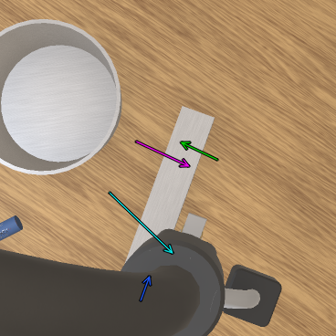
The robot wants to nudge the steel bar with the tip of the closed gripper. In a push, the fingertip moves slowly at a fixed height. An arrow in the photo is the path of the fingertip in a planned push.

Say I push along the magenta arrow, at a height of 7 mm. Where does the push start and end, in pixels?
From (136, 141) to (188, 165)

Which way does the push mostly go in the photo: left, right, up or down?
right

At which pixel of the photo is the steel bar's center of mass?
(169, 194)

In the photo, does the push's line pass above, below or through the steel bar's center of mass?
Above it

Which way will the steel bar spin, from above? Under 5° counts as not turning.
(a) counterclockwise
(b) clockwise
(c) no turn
b
